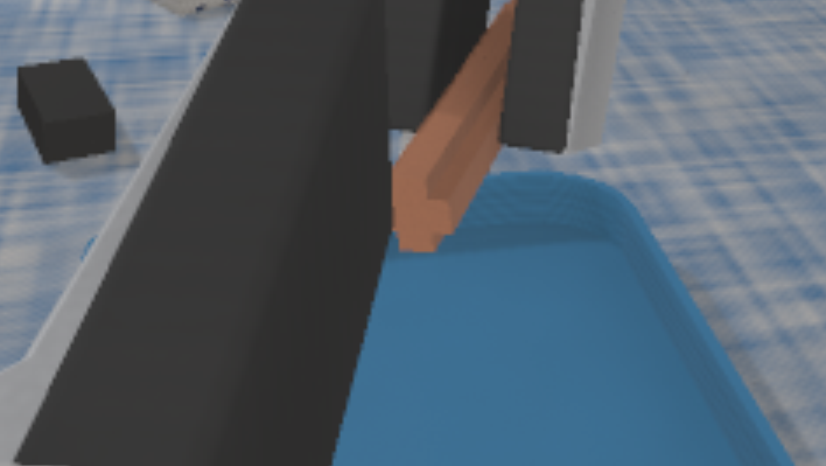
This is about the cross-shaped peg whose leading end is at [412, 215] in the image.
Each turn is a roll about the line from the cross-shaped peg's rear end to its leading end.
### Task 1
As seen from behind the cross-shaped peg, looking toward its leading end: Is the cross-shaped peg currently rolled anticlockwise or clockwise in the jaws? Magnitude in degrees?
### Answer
Clockwise, 6°

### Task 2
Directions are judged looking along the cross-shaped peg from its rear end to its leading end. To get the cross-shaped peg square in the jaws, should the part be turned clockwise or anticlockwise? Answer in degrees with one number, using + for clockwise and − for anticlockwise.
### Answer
-6
